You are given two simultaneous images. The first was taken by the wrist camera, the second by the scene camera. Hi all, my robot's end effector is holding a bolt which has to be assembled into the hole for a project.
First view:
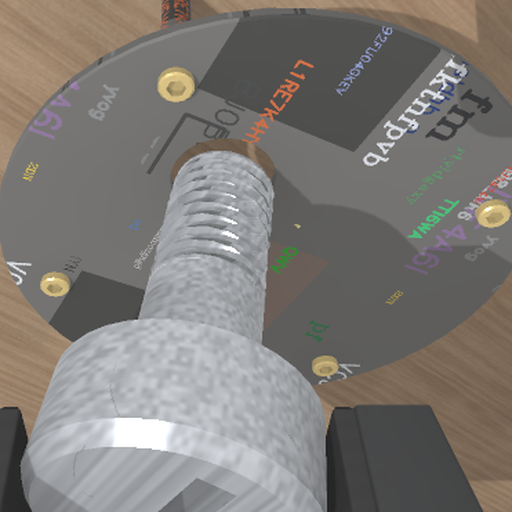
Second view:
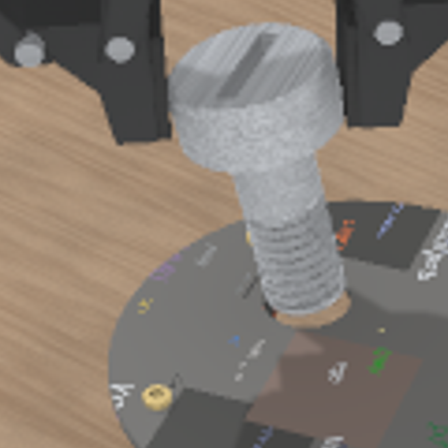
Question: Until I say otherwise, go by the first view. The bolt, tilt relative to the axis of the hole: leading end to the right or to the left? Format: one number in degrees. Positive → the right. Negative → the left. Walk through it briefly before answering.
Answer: Leading end at (223, 188)
30 mm back along its center line: (196, 347)
If it were straight, that would be at (237, 360)
The difference has a component of 39.9 px to the left
At about 8.21 px/mm, that's 39.9 / 8.21 = 4.9 mm
Its rear end leans asin(4.9 / 30) = 9° that way, so its leading end points to the right
So: 9

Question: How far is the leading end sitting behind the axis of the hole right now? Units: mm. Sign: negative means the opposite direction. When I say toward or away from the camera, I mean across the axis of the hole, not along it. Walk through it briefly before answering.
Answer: The first view: leading end at (223, 188), hole at (223, 179)
The second view: leading end at (306, 291), hole at (306, 298)
Let g be the gap along the axis, d the offset away from the first view's camera, and s the offset to the right in the first view
s ≈ 0.0 mm
In the first view it looks 1.4 mm out along the axis: 0.69 g + 0.73 d = 1.4
In the second view it looks 1.3 mm out along the axis: 0.77 g - 0.63 d + 0.1 s = 1.3
Solving: g = 1.8 mm, d = 0.2 mm
So: 0.2

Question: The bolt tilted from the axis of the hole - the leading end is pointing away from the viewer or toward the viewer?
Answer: Away

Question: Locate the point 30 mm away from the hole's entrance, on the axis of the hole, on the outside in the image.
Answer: (236, 345)

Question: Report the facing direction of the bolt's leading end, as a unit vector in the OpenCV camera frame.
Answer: [0.17, -0.53, 0.83]

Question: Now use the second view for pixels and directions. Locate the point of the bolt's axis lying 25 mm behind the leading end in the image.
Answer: (278, 184)

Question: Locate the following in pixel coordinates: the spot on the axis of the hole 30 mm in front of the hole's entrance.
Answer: (301, 171)

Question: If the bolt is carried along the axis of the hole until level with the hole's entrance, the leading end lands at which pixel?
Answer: (306, 298)

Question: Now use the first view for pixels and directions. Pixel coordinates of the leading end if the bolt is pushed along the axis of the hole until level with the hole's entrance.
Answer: (223, 179)
